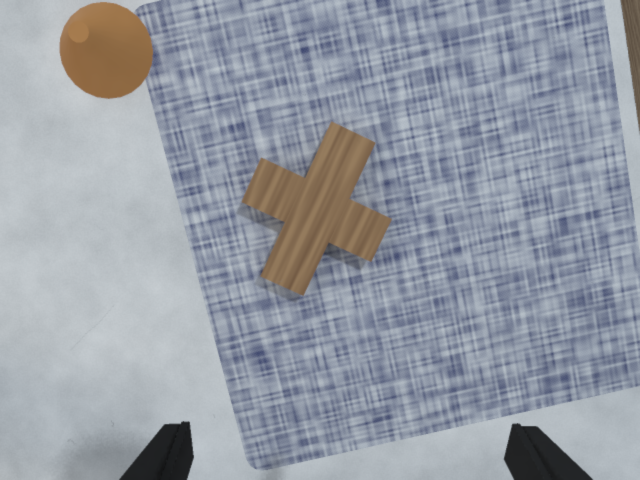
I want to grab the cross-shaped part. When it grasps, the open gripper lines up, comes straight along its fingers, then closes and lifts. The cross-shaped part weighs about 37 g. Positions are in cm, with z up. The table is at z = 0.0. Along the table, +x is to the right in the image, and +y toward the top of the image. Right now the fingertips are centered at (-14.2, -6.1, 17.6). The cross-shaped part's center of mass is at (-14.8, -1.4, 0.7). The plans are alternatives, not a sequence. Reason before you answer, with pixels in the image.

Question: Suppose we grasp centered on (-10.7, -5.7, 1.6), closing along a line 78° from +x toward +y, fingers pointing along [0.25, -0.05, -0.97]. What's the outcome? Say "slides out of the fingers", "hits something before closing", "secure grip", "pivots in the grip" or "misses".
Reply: Open fingertips: (371, 338) and (398, 220)
Their height above the table: 1.6 cm
Way in: clear.
Between the pads: nothing. They close 0.1 cm short of it.
Answer: misses

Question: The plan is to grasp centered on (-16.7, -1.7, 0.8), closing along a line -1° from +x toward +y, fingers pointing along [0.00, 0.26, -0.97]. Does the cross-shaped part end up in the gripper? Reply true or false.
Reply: Open fingertips: (226, 213) and (347, 215)
Their height above the table: 0.8 cm
Way in: a finger hits the cross-shaped part at (348, 226).
Answer: false

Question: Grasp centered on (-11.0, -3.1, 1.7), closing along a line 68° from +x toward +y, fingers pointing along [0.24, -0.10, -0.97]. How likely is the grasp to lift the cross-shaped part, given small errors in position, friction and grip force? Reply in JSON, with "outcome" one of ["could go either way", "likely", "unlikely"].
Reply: Open fingertips: (358, 295) and (405, 180)
Their height above the table: 1.7 cm
Way in: clear.
Between the pads: nothing. They close 0.3 cm short of it.
Answer: {"outcome": "unlikely"}

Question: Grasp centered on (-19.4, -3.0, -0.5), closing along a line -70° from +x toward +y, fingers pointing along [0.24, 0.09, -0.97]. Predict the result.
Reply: Open fingertips: (225, 179) and (265, 286)
Their height above the table: -0.5 cm
Way in: a finger hits the table at (255, 292).
Answer: A finger hits the table on the way in.

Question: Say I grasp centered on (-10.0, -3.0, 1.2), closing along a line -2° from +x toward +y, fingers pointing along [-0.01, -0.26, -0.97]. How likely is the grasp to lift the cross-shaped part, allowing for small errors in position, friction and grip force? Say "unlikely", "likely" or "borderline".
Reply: Open fingertips: (335, 234) and (456, 237)
Their height above the table: 1.2 cm
Way in: a finger hits the cross-shaped part at (335, 225).
Answer: unlikely
